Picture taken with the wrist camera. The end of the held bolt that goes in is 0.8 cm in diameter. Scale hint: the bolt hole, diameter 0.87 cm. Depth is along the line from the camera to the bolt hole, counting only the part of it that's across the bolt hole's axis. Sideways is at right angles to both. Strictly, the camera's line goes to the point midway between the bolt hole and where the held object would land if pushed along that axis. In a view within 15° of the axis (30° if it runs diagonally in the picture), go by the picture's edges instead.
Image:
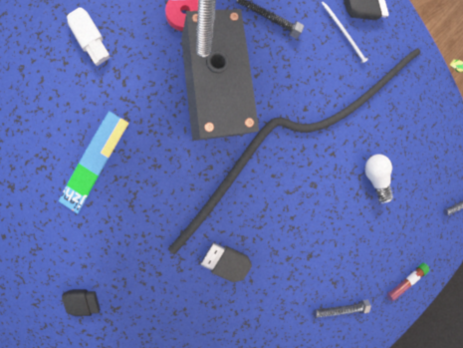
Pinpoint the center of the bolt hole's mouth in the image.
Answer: (218, 61)
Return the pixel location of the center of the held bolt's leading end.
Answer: (203, 51)
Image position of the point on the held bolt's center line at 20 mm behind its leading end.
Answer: (205, 23)
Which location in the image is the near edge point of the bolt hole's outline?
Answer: (215, 67)
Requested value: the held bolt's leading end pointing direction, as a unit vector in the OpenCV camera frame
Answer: [-0.07, 0.49, 0.87]
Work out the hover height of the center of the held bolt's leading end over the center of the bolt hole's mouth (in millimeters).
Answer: 14.6
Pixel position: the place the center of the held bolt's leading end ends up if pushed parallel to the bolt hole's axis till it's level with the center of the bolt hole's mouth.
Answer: (200, 59)
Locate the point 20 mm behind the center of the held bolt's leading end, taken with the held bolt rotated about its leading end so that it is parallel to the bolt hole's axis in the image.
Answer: (209, 37)
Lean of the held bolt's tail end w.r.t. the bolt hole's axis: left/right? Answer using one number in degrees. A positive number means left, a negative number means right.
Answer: 13.6
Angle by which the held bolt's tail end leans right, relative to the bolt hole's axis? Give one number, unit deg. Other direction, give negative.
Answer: -13.6
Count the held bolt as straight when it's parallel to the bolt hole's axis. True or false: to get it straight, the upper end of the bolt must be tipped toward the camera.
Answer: True
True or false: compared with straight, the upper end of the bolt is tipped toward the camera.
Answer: False
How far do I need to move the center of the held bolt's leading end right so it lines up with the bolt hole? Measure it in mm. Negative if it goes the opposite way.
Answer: 9.6
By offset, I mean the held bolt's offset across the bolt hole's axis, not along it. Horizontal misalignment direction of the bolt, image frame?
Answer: left
